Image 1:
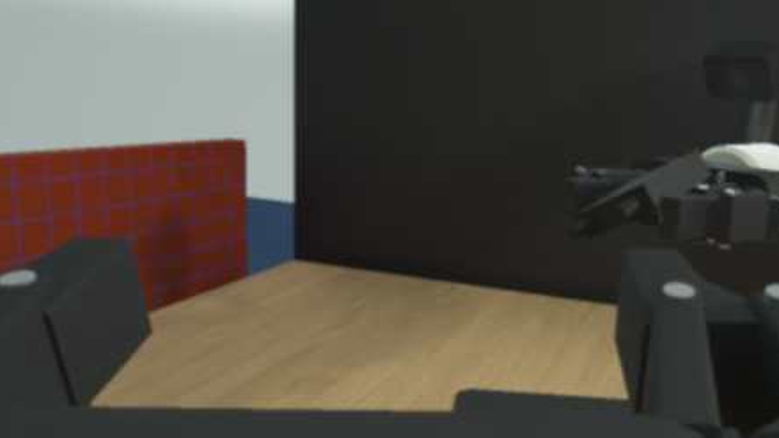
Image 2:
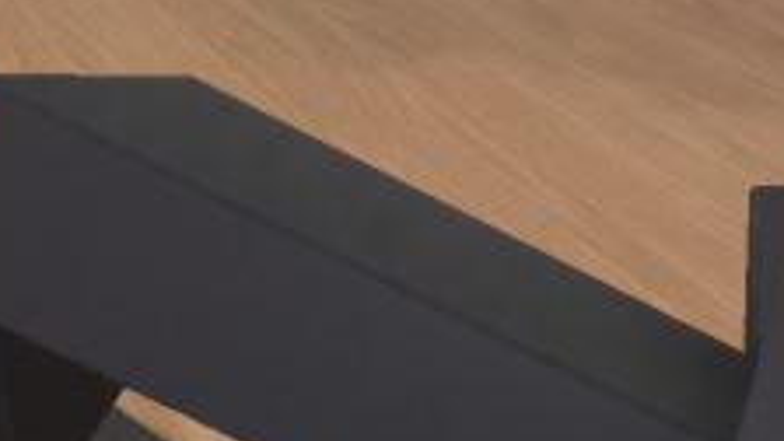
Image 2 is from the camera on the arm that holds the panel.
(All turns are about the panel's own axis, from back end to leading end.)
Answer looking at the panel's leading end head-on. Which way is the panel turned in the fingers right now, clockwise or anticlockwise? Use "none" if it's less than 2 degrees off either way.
anticlockwise
